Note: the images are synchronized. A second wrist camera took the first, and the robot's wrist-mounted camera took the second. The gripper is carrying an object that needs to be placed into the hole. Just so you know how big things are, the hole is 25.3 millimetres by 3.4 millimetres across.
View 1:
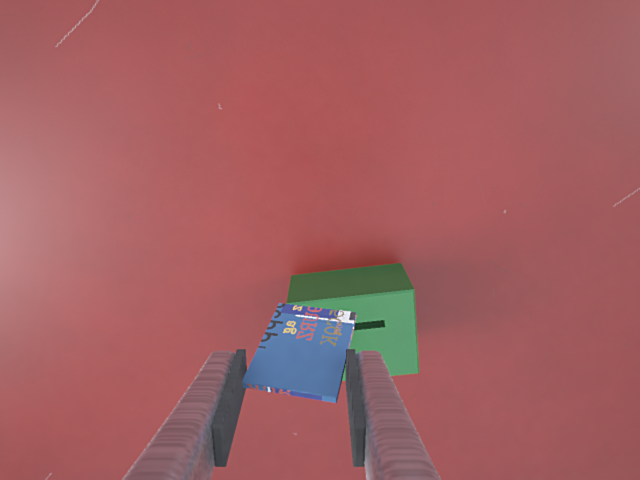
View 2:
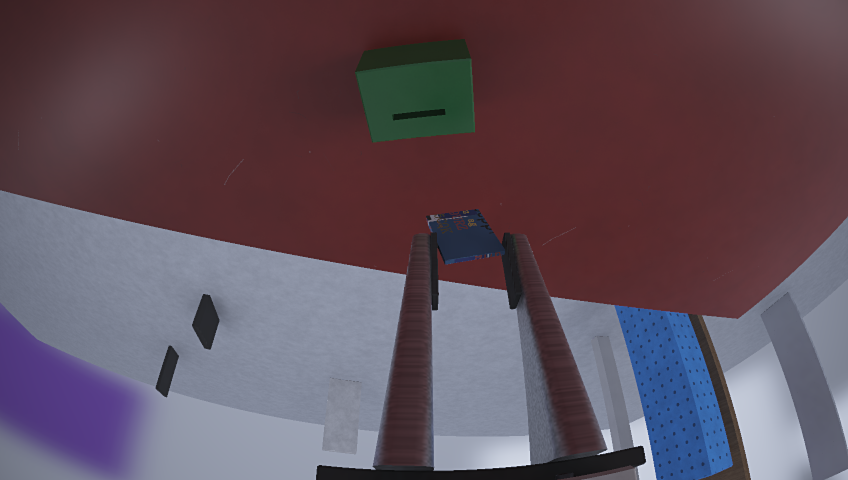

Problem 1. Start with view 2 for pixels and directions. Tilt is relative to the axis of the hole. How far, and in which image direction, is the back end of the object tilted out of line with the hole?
13° to the right
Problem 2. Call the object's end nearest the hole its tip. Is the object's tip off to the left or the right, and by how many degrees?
The left, 13°
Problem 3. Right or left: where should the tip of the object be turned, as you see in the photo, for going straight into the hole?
right
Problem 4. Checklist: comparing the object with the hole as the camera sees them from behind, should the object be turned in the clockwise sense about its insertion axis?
No
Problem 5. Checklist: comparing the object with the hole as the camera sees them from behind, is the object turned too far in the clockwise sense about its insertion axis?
Yes
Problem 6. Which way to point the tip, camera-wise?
Toward the camera.
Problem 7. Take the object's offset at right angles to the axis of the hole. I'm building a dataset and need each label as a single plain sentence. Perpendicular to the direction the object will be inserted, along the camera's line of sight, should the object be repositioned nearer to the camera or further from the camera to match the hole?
It should be repositioned nearer to the camera.
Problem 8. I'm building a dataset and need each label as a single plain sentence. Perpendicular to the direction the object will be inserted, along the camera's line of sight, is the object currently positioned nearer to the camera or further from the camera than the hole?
It is positioned further from the camera.
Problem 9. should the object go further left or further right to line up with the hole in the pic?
further left
